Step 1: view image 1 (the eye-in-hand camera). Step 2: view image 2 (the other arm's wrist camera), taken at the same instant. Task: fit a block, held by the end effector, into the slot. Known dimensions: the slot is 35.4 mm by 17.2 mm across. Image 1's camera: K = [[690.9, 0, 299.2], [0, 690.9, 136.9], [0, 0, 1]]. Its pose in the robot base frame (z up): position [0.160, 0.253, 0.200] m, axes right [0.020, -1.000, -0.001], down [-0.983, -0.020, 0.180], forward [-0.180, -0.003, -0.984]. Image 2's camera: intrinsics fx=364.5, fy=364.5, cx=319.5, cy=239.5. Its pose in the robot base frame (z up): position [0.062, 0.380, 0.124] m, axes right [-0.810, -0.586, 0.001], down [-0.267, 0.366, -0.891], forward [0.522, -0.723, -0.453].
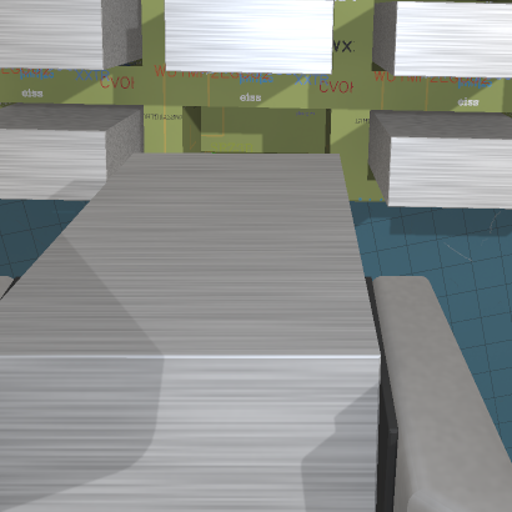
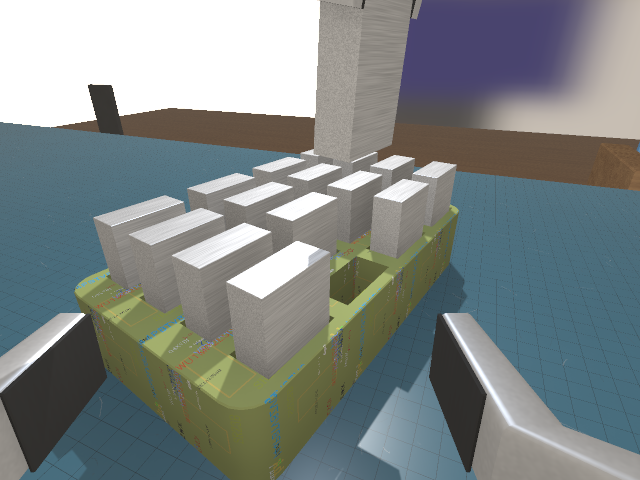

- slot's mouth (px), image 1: (256, 143)
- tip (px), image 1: (237, 196)
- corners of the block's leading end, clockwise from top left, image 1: (133, 153), (339, 153), (338, 238), (138, 238)
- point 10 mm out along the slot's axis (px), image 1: (253, 151)
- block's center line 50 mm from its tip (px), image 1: (187, 375)
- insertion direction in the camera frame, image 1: [0.00, -0.18, 0.98]
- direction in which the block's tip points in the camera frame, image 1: [0.00, -0.24, 0.97]
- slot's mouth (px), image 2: (352, 278)
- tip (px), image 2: (355, 149)
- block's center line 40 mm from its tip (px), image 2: (367, 23)
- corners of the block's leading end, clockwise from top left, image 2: (313, 154), (359, 138), (391, 144), (349, 163)
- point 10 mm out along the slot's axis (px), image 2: (353, 257)
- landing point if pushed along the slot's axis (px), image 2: (349, 276)
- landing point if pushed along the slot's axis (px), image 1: (257, 135)

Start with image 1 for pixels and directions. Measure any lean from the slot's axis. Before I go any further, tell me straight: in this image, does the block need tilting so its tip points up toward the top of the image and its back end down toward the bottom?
No

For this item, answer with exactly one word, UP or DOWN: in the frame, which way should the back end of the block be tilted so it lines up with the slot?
UP

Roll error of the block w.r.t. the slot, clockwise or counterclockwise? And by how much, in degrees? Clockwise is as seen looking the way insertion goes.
counterclockwise, 1°

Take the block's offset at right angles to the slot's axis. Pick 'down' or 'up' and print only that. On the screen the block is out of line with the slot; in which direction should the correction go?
down
